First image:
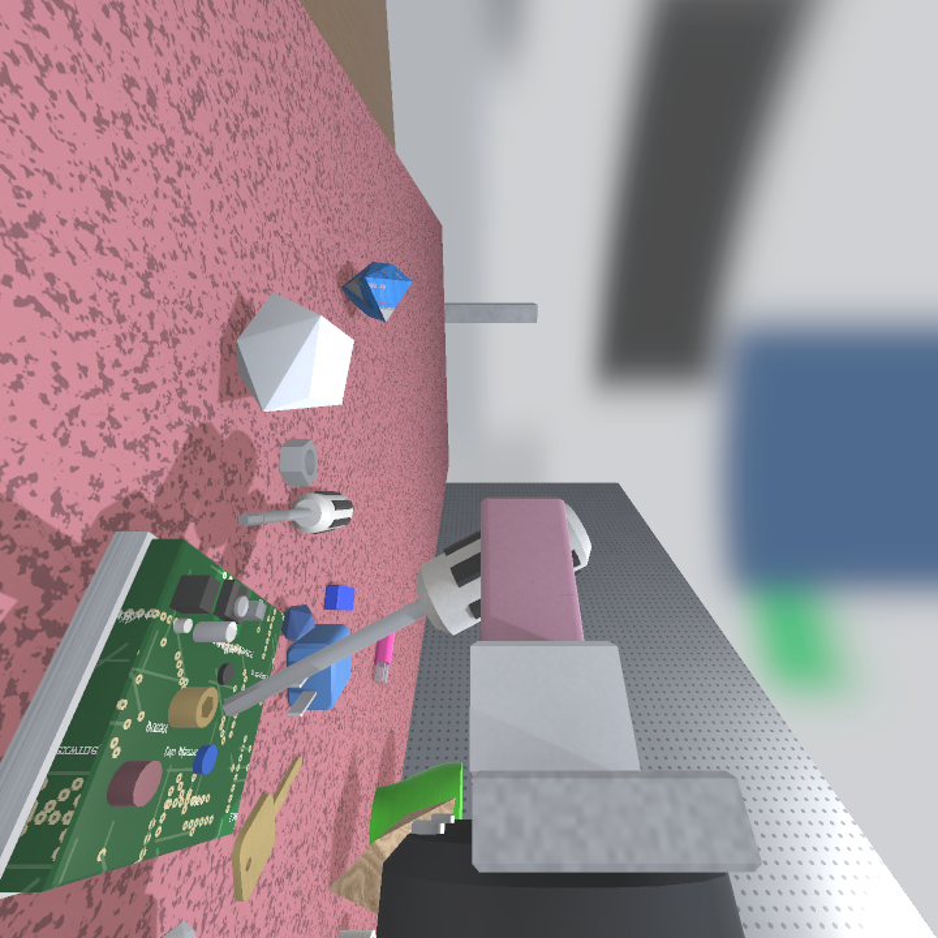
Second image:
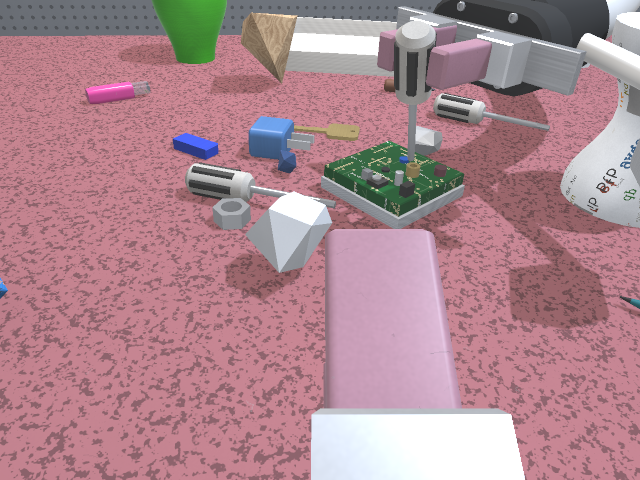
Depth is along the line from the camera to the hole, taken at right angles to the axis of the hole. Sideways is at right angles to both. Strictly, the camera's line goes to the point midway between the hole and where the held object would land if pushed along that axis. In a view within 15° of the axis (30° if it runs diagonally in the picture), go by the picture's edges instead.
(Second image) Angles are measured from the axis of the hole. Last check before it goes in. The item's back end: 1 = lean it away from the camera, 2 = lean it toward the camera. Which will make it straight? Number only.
1
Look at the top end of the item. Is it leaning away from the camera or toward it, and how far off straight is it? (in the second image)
Toward the camera, 27 degrees
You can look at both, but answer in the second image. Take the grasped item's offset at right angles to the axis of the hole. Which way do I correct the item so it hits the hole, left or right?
right
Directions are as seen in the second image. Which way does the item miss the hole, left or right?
left
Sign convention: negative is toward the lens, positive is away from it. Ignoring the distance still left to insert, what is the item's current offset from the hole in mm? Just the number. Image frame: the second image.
1.7
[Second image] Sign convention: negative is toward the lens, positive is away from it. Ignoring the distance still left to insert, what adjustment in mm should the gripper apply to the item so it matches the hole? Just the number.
-1.7
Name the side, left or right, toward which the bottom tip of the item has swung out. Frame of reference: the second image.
right
